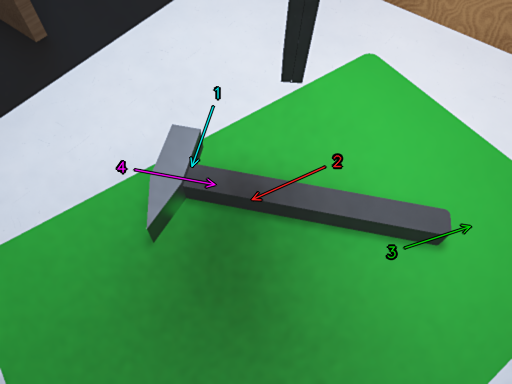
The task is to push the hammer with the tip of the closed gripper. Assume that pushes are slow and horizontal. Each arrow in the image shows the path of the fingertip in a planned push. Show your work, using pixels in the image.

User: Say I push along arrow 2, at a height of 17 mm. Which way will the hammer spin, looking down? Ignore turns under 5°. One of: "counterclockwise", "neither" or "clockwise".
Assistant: Center of mass: (191, 176)
Path: (324, 167) to (252, 199)
Looking along the push, its line passes 47 mm left of the center of mass.
Pushing on the left turns it clockwise.
Answer: clockwise
